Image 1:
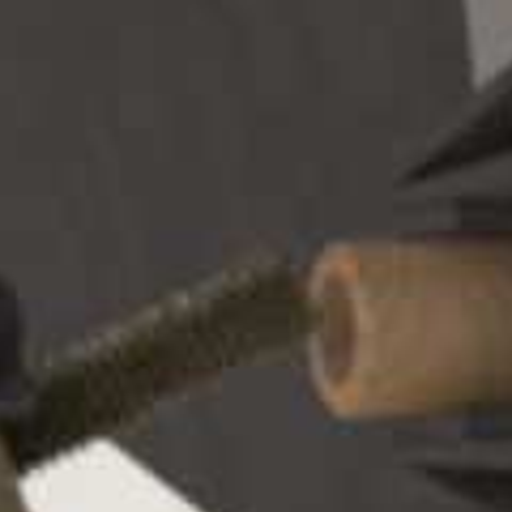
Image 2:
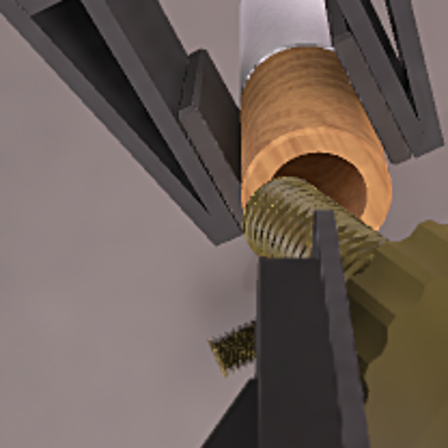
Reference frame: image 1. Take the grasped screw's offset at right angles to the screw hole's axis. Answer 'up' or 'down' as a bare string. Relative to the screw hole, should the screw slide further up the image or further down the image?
down
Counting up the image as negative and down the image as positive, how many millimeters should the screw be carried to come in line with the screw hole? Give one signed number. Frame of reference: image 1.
+3.1 mm
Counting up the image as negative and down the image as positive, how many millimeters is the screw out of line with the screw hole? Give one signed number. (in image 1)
-3.1 mm
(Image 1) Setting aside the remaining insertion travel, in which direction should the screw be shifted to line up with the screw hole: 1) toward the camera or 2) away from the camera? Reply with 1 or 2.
2
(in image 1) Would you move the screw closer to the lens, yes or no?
No
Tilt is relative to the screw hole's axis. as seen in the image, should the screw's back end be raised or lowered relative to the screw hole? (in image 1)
it should be raised.
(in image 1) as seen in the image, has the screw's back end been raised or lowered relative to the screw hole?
it's been lowered.
